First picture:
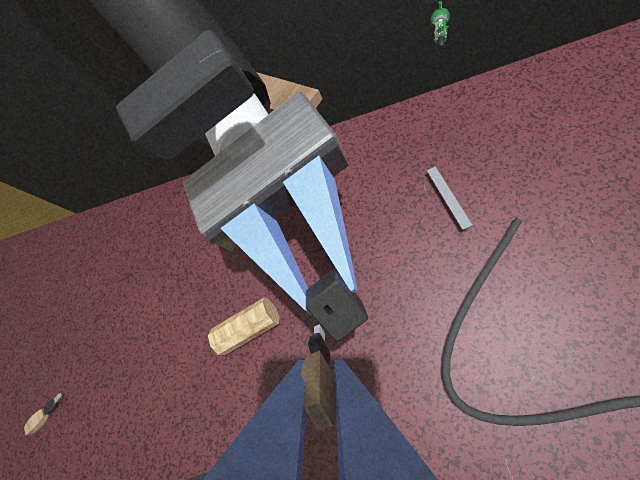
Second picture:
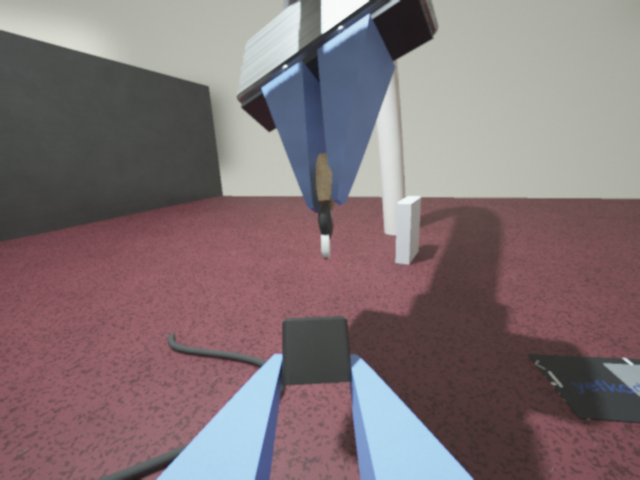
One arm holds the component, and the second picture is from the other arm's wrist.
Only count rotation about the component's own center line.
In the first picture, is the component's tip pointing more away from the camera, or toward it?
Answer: Away
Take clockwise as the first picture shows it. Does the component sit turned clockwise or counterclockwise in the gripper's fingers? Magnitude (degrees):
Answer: 26° counterclockwise
